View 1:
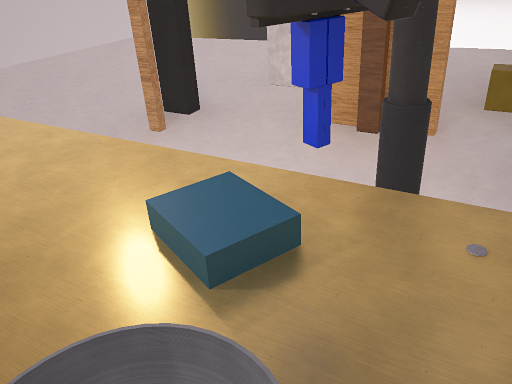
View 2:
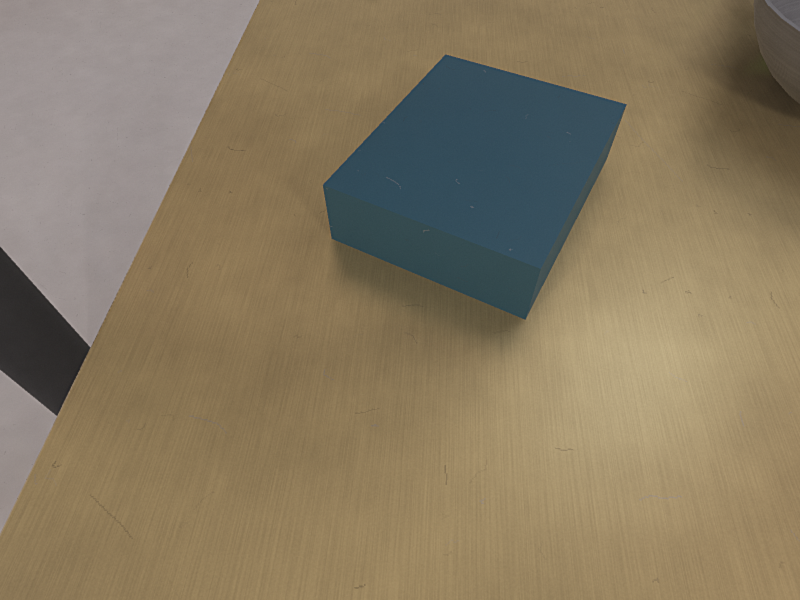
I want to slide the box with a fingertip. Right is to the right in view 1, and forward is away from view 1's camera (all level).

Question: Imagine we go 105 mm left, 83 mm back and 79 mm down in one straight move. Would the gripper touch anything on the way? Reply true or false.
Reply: false
